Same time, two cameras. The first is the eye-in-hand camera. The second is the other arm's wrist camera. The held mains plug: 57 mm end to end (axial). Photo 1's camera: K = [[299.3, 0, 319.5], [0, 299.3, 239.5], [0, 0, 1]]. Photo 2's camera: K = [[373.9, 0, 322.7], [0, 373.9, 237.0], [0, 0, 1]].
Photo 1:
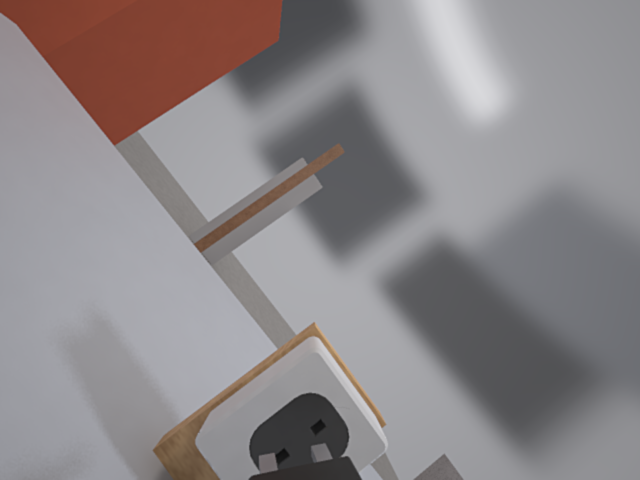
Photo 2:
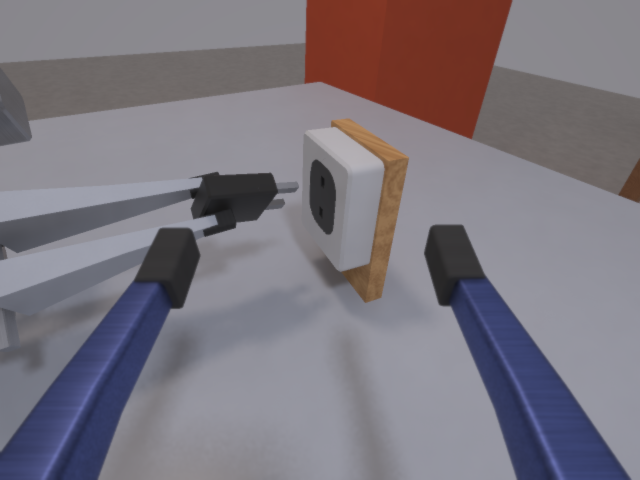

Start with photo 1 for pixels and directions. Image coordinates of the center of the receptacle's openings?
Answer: [299, 442]
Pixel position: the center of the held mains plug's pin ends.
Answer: [292, 453]
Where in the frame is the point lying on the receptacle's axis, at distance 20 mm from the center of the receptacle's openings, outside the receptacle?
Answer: [299, 471]
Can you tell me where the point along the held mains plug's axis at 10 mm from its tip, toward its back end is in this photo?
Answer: [297, 469]
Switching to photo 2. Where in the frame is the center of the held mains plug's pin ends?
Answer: [289, 195]
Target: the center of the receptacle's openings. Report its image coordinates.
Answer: [321, 197]
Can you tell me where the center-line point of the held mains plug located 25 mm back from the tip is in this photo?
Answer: [252, 198]
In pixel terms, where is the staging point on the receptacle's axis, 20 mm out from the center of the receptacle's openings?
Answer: [292, 203]
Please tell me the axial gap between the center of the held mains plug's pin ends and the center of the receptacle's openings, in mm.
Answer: 19.0
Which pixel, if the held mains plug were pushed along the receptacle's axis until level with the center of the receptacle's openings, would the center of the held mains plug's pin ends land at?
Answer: [316, 190]
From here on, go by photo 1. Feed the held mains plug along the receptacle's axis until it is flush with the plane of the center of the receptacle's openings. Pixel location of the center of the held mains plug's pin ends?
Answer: [293, 427]
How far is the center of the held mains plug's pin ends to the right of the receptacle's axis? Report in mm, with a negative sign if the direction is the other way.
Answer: -3.0
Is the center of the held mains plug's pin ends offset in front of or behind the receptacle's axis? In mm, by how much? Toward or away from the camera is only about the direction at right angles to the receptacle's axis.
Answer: 6.9 mm in front
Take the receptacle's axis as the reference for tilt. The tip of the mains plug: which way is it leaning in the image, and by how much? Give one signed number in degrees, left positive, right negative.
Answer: 11°
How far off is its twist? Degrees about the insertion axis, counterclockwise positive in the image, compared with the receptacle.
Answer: -35
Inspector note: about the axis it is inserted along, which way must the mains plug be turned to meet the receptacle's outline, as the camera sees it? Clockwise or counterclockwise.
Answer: counterclockwise
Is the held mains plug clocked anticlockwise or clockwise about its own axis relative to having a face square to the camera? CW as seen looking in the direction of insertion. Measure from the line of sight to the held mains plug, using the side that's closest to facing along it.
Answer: clockwise
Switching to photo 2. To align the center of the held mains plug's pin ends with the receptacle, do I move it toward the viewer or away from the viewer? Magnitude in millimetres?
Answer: 5.3 mm toward
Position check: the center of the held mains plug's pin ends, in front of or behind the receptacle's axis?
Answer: behind
